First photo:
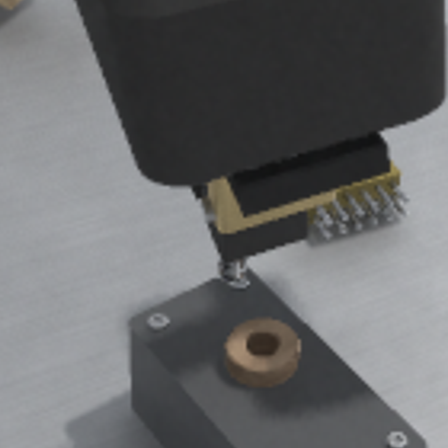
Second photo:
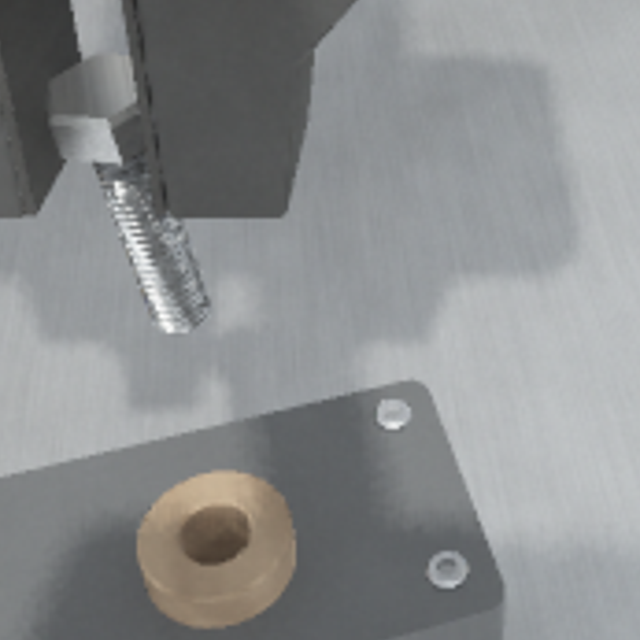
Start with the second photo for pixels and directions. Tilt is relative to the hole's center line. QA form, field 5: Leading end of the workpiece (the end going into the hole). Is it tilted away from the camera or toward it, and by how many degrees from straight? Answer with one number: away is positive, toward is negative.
2°

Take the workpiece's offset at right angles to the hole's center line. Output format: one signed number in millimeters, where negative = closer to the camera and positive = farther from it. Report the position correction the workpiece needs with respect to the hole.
-8

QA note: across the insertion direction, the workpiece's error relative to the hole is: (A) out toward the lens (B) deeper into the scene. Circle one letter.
B

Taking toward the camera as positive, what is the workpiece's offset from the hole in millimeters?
-8 mm

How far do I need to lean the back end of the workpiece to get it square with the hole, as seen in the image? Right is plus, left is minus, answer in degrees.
5°

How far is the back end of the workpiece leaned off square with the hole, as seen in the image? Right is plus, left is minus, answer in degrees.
-5°

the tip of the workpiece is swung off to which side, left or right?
right

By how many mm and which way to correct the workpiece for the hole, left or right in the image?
2 mm left

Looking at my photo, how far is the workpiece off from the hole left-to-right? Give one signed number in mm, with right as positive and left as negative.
+2 mm
